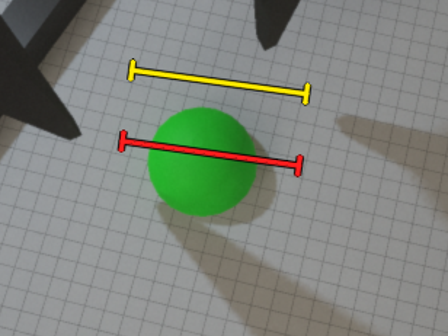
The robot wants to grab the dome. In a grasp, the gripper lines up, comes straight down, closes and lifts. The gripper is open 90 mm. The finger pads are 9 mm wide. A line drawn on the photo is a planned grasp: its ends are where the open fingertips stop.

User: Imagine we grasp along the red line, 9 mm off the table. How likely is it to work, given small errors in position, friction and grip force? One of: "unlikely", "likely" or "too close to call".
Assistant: likely
